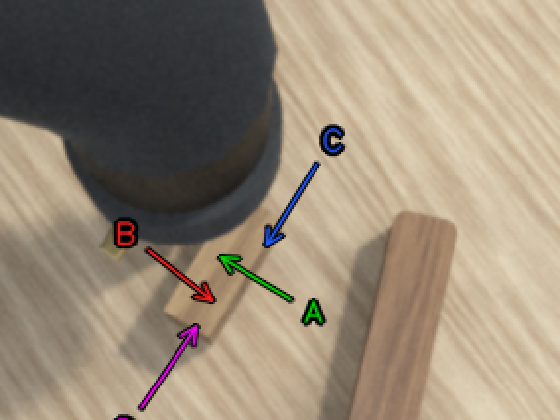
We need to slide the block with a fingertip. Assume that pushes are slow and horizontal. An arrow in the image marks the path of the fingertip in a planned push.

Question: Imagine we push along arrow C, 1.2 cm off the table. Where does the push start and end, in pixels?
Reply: From (316, 164) to (267, 244)

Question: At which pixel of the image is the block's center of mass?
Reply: (224, 270)

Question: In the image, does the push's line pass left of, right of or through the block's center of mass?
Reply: Right of it

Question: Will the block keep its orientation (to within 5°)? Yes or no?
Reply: No
